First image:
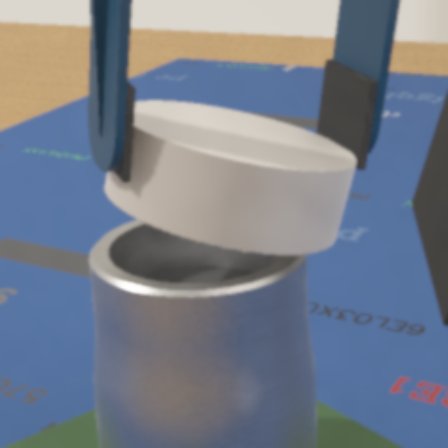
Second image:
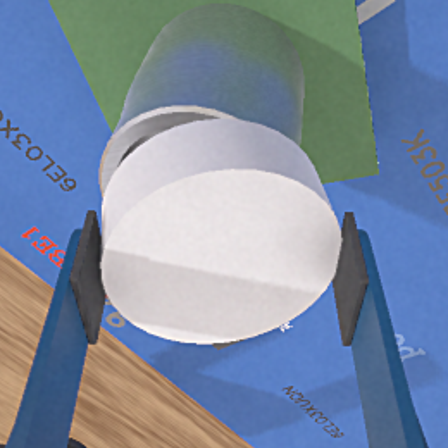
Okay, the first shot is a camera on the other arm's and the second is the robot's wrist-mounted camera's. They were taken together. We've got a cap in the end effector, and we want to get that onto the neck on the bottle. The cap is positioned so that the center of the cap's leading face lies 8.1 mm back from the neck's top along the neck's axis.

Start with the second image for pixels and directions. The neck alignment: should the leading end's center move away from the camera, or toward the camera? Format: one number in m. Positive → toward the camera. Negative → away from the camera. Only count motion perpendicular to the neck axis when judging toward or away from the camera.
-0.0020

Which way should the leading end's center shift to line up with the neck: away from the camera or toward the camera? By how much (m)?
0.0020 m away

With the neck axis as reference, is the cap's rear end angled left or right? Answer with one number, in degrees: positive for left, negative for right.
-15

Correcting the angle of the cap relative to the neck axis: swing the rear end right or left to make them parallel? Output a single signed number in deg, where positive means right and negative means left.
-15
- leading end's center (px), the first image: (219, 210)
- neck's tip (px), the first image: (196, 246)
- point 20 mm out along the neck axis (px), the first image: (192, 169)
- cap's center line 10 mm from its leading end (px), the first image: (228, 171)
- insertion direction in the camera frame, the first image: [0.08, 0.94, 0.33]
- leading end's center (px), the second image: (213, 216)
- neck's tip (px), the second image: (193, 197)
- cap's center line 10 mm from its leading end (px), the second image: (218, 241)
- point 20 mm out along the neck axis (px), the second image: (180, 245)
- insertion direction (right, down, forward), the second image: [0.13, -0.69, 0.71]
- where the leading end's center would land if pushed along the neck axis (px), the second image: (217, 197)
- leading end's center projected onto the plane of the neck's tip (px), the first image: (220, 240)

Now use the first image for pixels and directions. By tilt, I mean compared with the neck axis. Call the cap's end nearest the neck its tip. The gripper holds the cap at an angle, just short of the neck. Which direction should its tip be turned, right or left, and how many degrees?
Right, 15 degrees

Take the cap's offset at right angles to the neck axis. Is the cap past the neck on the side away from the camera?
Yes

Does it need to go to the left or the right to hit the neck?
left
